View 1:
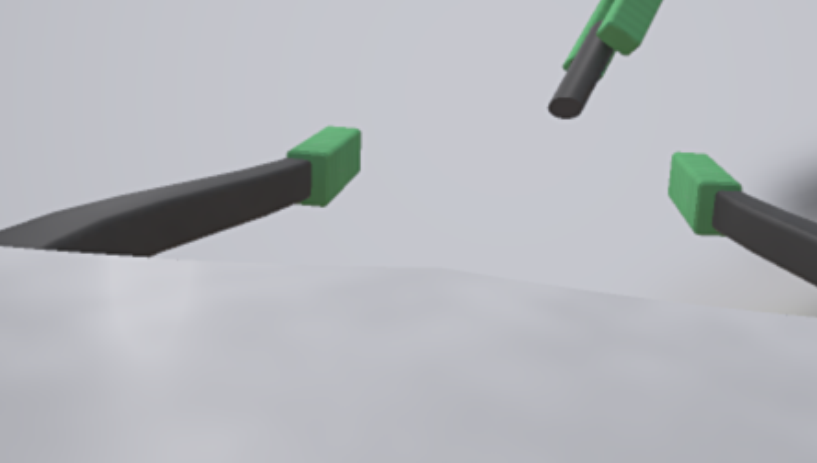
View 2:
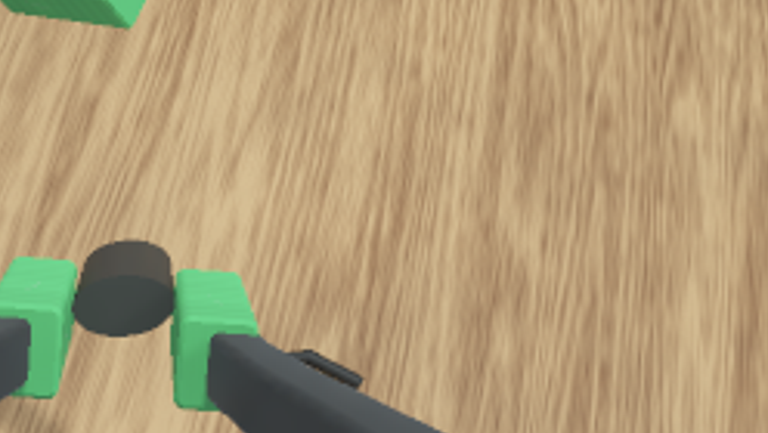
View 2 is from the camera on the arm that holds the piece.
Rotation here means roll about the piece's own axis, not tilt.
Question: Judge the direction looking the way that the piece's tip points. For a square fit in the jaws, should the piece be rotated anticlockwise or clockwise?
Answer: Clockwise
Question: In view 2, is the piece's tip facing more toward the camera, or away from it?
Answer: Away
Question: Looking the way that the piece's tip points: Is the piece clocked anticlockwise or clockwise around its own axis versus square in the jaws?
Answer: Anticlockwise
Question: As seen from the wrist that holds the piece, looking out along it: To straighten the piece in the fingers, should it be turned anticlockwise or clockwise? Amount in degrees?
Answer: 10 deg clockwise
